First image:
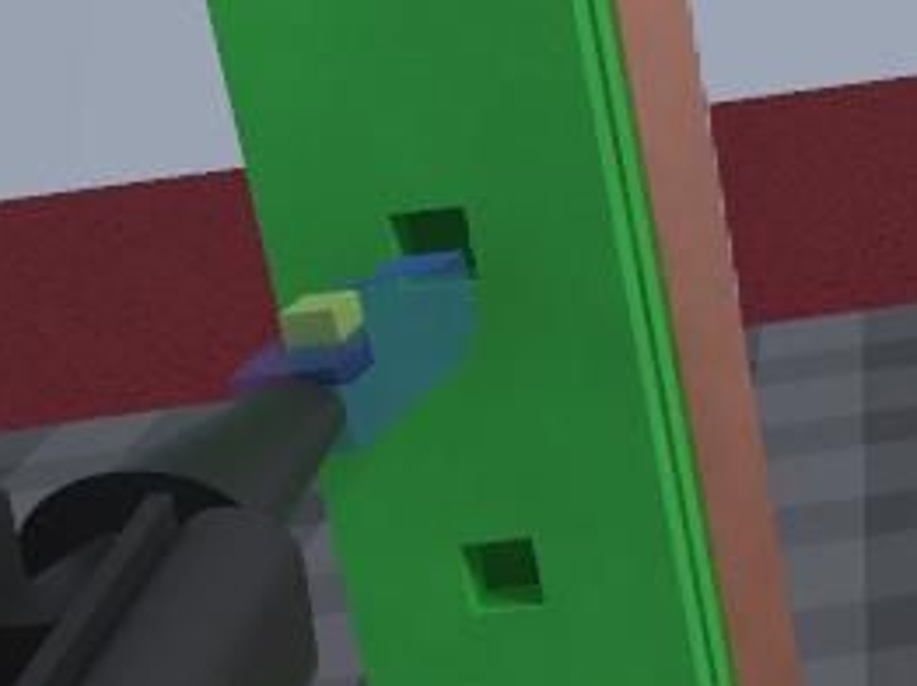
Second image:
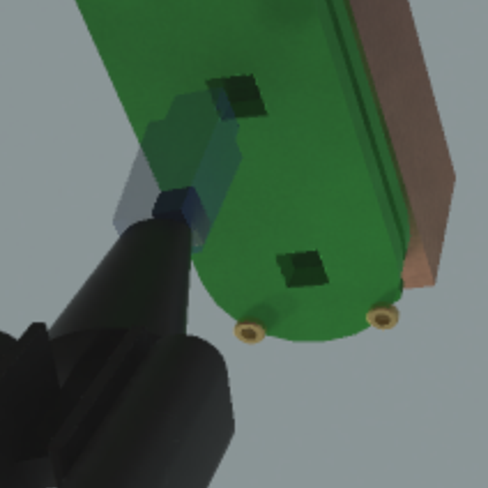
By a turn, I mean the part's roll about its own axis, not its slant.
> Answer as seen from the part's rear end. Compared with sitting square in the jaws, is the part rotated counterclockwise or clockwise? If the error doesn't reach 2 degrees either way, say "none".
Counterclockwise
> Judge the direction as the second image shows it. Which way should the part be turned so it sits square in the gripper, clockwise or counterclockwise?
Clockwise
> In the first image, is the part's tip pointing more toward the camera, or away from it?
Away
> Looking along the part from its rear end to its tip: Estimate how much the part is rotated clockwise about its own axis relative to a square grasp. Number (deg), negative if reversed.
-11
